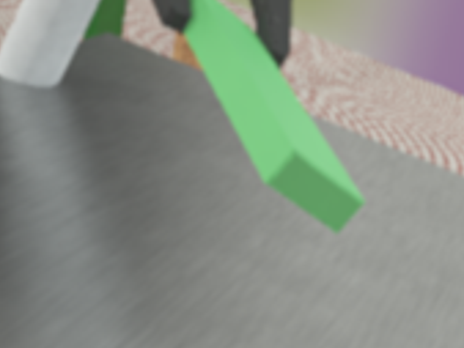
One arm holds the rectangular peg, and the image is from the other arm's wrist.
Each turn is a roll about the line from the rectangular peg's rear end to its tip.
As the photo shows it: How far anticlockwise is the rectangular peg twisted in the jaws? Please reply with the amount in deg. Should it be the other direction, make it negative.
-17
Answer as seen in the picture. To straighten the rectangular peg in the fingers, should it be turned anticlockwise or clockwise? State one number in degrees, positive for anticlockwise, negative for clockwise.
17
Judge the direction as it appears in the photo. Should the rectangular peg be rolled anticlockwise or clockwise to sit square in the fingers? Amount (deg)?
Anticlockwise, 17°
